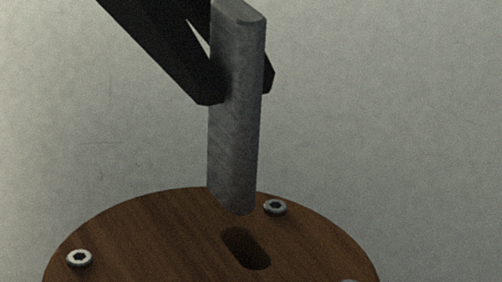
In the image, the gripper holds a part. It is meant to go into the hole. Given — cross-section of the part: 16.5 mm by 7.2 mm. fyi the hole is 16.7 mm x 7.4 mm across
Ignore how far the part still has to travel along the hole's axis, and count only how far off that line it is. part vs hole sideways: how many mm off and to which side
4.3 mm, left
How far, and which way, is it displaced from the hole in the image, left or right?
4.3 mm left
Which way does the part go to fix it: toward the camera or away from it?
Toward the camera, 8.6 mm.
